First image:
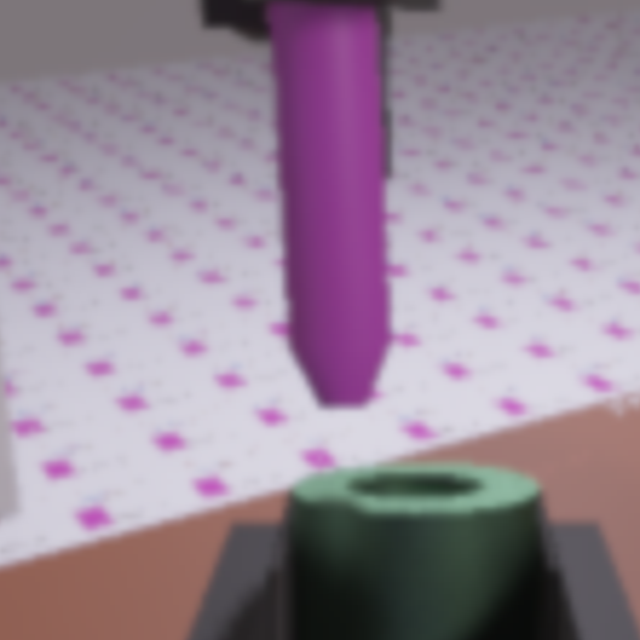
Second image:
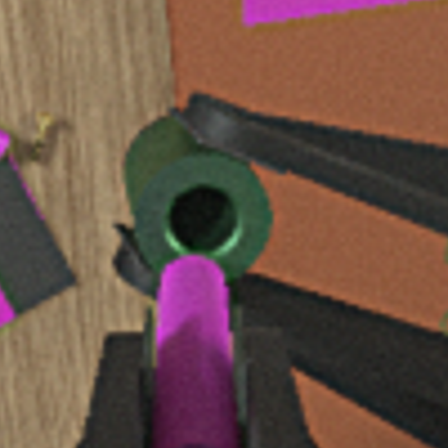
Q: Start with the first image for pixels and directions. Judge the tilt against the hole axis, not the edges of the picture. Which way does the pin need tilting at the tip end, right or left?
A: Left

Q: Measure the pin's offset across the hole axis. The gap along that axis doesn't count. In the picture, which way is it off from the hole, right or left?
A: left

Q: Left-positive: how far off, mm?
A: 6.9 mm

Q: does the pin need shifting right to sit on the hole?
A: yes

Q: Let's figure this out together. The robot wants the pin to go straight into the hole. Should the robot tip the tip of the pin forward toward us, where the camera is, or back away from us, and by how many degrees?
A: Back away from us, 6 degrees.
